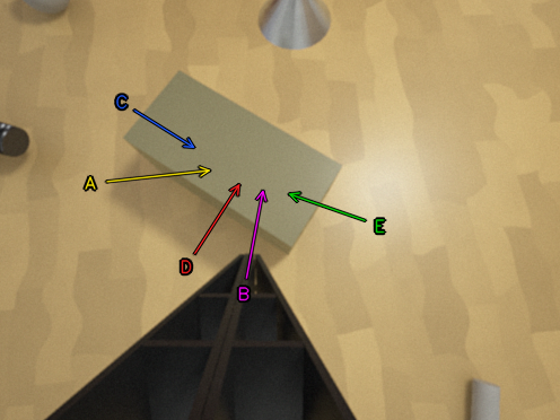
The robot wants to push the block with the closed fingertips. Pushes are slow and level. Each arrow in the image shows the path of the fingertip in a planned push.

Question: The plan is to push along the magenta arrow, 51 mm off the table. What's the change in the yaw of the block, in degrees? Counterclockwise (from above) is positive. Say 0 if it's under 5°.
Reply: 19

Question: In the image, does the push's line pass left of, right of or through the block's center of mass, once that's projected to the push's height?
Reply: Right of it

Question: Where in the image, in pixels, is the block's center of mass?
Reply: [237, 169]

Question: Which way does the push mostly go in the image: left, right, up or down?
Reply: up
